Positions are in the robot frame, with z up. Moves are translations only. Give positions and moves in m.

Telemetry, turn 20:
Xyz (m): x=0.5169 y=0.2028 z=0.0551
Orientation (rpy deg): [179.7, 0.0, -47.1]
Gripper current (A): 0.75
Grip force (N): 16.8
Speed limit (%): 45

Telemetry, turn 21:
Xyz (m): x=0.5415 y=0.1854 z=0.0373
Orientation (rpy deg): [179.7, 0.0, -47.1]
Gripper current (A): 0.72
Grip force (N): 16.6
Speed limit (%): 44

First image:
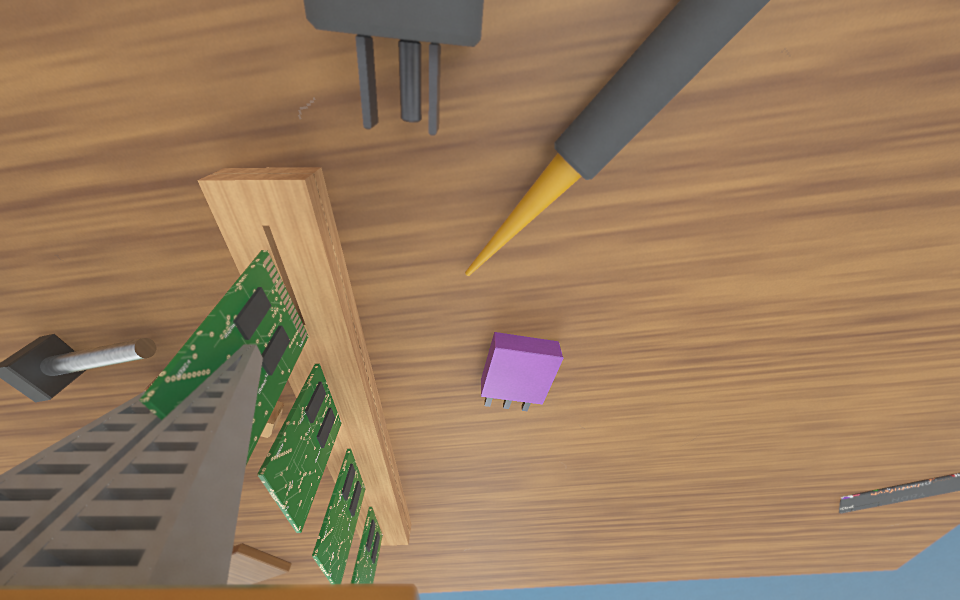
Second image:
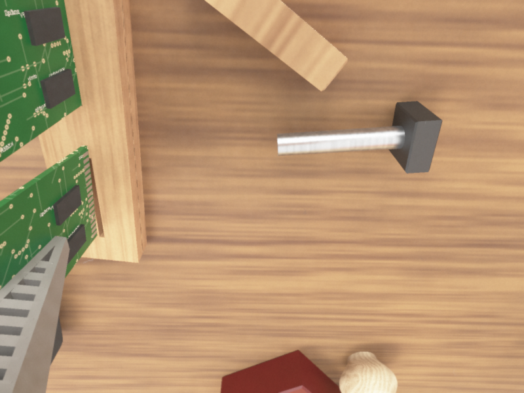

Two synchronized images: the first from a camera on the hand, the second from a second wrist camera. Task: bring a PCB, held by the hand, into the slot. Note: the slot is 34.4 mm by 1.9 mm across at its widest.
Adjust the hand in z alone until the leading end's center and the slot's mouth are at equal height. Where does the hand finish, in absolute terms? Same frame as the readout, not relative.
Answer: x=0.5415 y=0.1854 z=0.0352

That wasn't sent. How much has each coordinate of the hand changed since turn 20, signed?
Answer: x=0.0246 y=-0.0174 z=-0.0178

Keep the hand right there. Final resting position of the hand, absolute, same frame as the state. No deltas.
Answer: x=0.5415 y=0.1854 z=0.0373
